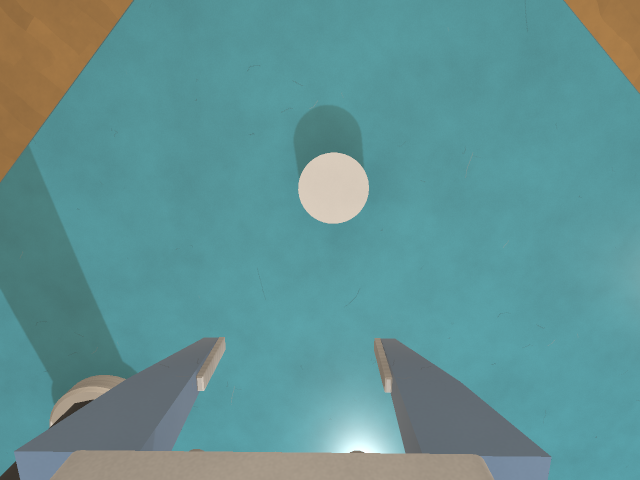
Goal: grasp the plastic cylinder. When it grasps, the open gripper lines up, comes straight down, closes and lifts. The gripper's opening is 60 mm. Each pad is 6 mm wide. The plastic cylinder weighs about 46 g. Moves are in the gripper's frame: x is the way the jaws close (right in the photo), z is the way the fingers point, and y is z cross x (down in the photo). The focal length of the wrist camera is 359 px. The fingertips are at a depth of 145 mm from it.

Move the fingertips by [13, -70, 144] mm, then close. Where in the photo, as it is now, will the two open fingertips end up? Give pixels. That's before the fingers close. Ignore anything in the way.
[288, 162] and [368, 162]

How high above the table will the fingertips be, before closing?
12 mm

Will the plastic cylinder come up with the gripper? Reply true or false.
false

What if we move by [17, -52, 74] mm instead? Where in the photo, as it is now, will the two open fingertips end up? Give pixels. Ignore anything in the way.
[285, 196] and [389, 196]

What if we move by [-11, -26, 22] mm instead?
[211, 264] and [344, 265]

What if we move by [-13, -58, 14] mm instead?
[193, 195] and [340, 195]

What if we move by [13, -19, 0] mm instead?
[254, 299] and [408, 300]

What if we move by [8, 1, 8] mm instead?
[250, 334] and [391, 335]

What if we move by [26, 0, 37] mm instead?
[297, 306] and [416, 306]

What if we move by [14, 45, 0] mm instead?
[263, 438] and [402, 439]
